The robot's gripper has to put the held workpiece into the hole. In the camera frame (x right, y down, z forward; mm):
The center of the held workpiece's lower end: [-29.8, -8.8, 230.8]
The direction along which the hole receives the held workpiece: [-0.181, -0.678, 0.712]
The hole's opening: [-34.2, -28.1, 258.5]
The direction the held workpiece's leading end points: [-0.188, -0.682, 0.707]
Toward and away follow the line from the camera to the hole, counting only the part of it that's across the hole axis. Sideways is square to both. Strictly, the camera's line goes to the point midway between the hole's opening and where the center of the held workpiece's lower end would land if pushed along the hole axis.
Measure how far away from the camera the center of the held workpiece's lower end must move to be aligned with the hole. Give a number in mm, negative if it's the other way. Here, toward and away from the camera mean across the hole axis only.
5.2

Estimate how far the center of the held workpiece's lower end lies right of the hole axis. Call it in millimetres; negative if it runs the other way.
-1.6

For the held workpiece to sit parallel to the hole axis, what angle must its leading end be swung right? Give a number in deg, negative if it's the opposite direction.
0

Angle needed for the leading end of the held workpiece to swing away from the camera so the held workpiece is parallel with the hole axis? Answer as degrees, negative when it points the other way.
0
